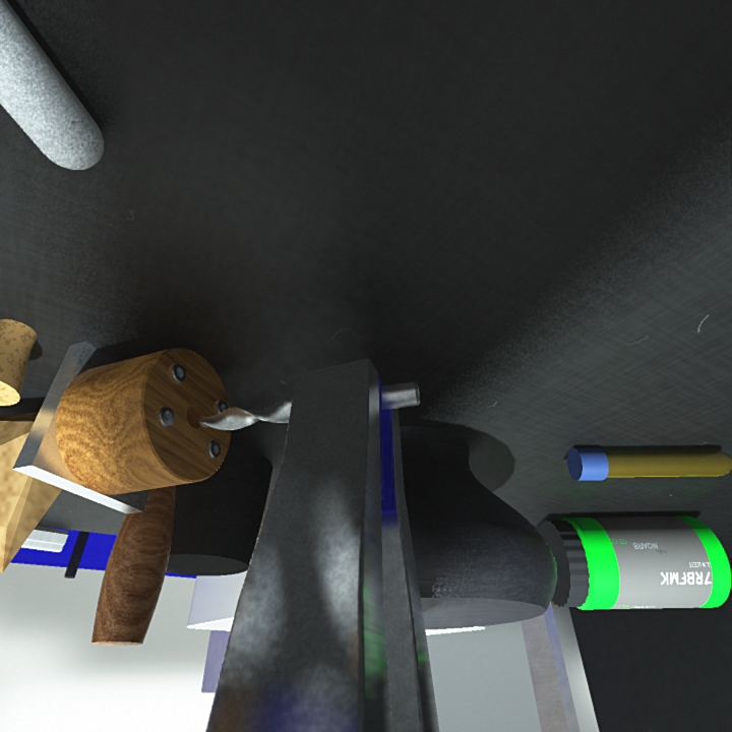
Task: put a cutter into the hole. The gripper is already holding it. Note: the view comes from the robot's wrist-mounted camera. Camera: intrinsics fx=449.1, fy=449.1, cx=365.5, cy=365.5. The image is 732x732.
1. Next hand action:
Swing the cutter's rear end 3° up in the image and 5° closer to the camera, pivoting on its leading end. Move the cutter 2.5 mm up in the image and 0.7 mm closer to the camera. Then slide it straight in.

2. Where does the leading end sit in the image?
(205, 422)

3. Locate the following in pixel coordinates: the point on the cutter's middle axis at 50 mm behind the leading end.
(353, 402)

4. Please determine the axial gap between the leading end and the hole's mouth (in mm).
3.0 mm

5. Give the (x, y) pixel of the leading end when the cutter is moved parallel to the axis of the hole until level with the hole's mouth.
(197, 423)

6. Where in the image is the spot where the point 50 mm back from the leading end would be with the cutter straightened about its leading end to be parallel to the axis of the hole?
(348, 394)
